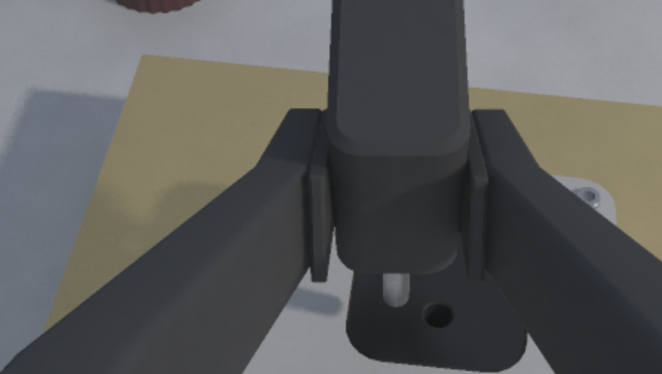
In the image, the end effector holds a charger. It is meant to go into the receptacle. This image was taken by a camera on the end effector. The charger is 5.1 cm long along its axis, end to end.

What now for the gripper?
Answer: Swing the charger's top 4 degrees away from the camera, pivoting on its leading end. Turn it 6 degrees clockwise, as seen from its top. Shift the charger 8.5 mm right and 2.8 mm away from the camera. Then slide it straight in.
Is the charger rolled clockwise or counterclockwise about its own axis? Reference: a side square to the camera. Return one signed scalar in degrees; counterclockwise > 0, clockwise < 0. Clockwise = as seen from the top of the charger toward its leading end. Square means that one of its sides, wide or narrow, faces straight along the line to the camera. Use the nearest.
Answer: 1
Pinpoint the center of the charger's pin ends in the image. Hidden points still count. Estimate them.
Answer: (396,248)
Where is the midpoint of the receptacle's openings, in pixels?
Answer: (441,270)
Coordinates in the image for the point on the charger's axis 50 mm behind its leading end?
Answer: (398,58)
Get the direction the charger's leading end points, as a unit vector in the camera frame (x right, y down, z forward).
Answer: [-0.02, 0.57, 0.82]
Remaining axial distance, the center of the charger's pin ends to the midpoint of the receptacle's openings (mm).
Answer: 9.5 mm
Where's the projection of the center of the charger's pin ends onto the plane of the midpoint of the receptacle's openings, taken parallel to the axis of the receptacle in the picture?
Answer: (394,278)
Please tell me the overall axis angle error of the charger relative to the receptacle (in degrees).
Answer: 4 degrees
